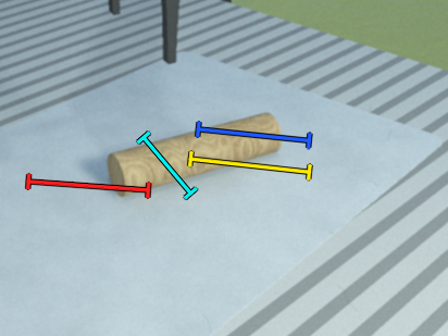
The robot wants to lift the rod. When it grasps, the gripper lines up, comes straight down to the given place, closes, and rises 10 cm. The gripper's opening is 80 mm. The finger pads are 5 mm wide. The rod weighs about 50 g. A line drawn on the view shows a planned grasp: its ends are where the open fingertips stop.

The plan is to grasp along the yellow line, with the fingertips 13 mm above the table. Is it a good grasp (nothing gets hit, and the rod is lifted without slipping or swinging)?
No.
